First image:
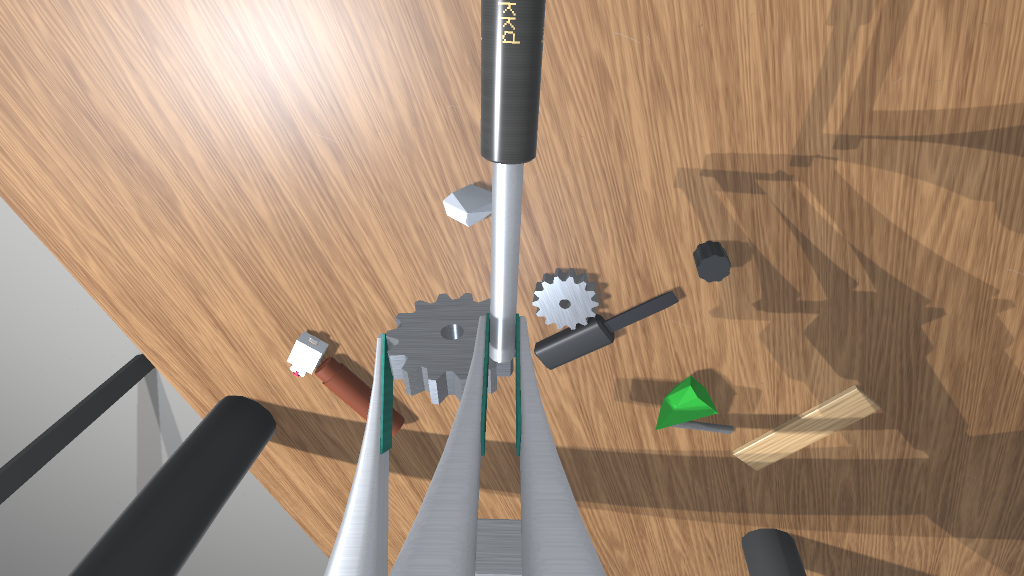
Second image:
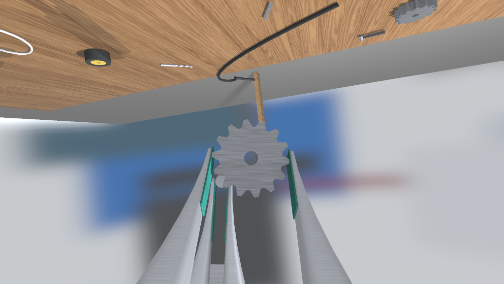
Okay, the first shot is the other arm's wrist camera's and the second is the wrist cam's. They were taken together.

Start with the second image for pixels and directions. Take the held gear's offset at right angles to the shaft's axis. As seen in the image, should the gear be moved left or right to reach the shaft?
Left

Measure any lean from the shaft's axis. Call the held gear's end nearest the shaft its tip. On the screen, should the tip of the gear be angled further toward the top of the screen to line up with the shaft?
Yes

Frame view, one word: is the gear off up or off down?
up

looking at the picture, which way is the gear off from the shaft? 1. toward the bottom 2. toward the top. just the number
2
